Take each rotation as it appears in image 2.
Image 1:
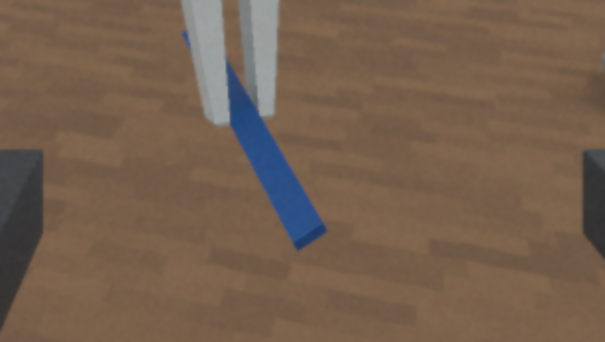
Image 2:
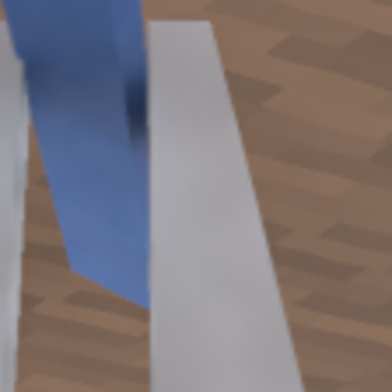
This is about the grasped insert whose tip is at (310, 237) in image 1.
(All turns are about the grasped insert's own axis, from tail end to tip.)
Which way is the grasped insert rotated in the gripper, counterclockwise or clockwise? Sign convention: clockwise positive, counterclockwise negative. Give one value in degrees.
+27
